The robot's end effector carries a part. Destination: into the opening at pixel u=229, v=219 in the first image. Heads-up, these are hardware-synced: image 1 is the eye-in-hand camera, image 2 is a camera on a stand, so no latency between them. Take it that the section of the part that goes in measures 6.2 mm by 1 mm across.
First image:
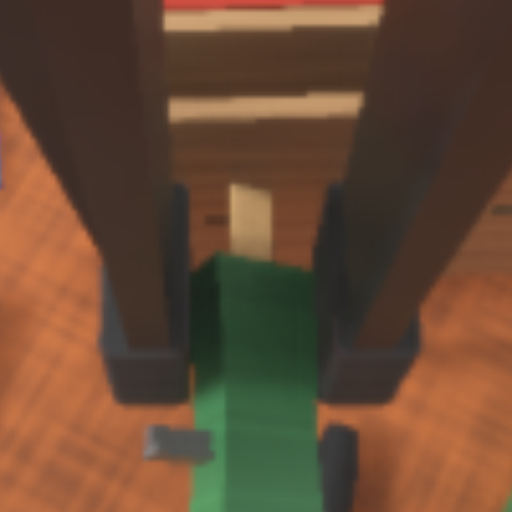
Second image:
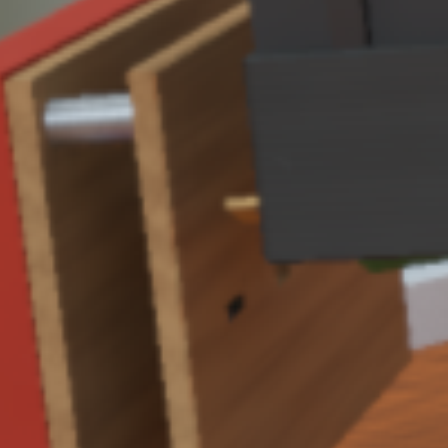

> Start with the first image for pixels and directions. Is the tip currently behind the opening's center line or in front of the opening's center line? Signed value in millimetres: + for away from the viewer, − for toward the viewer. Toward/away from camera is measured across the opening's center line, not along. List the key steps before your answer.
The first image: tip at (250, 189), opening at (229, 219)
The second image: tip at (234, 210), opening at (236, 306)
Let g be the gap along the axis, d the offset away from the first image's camera, and s the offset to the right in the first image
s ≈ 3.2 mm
In the first image it looks -3.9 mm out along the axis: 0.9 g + 0.43 d = -3.9
In the second image it looks -10.1 mm across the axis (down is positive): 0.97 d - 0.26 s = -10.1
Solving: g = 0.2 mm, d = -9.6 mm
Final answer: -9.6
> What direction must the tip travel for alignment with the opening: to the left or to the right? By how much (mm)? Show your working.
Tip at (250, 189), opening at (229, 219)
Gap along the axis ≈ 0.3 mm
Pushed straight in, it lands at (250, 188)
Its miss has a component of 22.7 px to the right
Scale that way ≈ 7.06 px/mm
Offset = 22.7 / 7.06 = 3.2 mm
Final answer: Left, 3.2 mm
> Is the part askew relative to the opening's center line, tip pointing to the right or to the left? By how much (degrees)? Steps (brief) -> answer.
Tip at (250, 189)
30 mm back along its center line: (254, 400)
If it were straight, that would be at (263, 399)
The difference has a component of 9.5 px to the left
At about 7.82 px/mm, that's 9.5 / 7.82 = 1.2 mm
Its rear end leans asin(1.2 / 30) = 2° that way, so its tip points to the right
Final answer: Right, 2 degrees
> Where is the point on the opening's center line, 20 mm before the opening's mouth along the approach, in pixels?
(236, 349)
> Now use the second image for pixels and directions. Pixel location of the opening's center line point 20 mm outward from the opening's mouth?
(421, 295)
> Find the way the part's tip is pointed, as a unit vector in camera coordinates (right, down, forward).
[-0.95, 0.02, 0.32]
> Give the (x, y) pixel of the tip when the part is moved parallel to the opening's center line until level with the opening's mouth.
(232, 210)
